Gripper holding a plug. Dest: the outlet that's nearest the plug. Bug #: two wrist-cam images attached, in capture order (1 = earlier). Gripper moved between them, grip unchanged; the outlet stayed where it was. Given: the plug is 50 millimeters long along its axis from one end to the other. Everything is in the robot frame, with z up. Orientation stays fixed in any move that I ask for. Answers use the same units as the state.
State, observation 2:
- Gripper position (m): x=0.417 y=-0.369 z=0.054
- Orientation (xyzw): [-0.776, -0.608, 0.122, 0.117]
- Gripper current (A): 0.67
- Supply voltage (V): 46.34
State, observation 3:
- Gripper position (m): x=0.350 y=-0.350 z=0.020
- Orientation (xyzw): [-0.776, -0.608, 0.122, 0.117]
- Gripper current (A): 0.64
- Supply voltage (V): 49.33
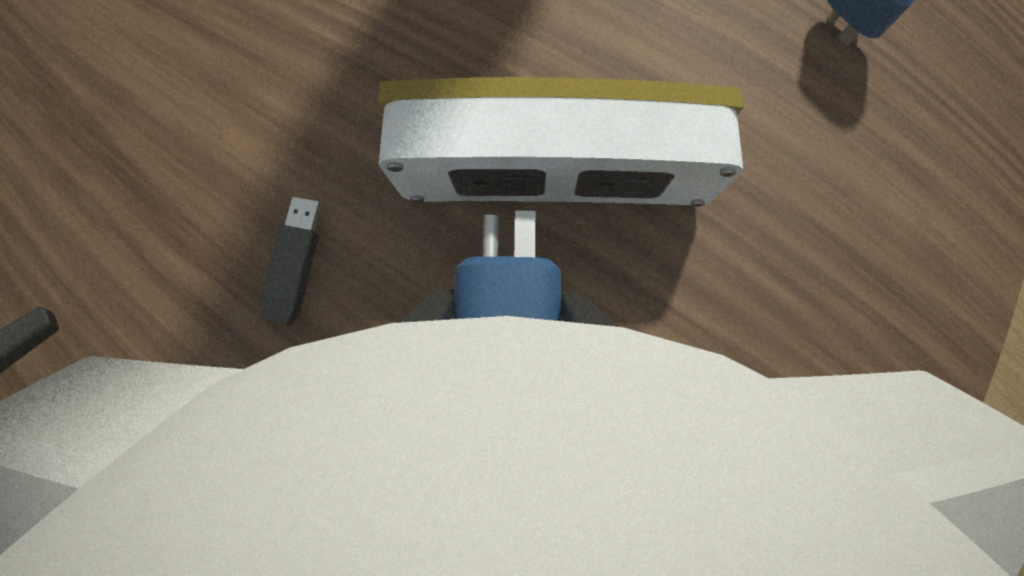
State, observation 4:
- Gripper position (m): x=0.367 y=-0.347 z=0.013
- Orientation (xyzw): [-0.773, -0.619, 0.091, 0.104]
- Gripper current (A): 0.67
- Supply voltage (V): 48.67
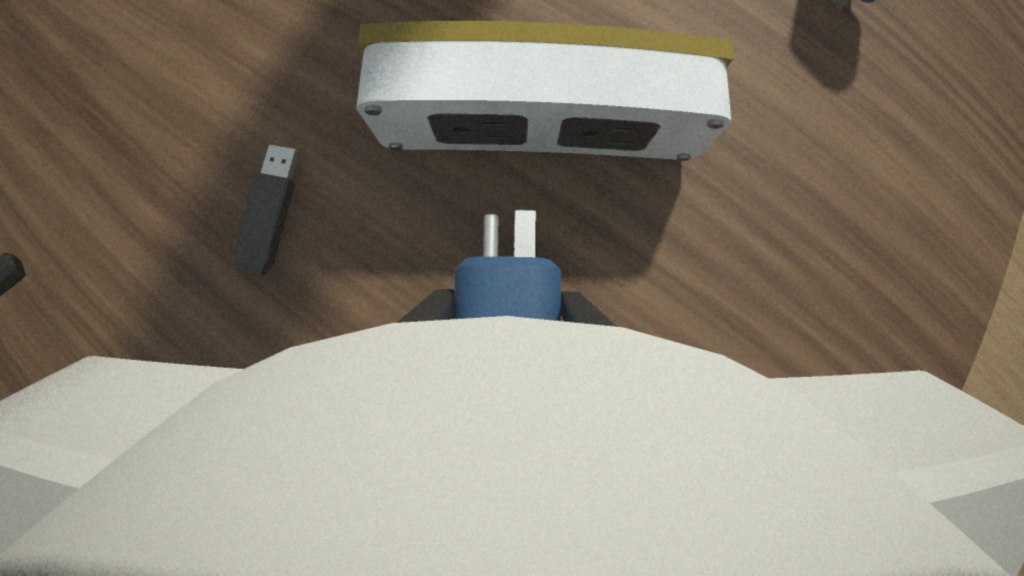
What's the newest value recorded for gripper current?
0.67 A
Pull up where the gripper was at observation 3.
x=0.350 y=-0.350 z=0.020
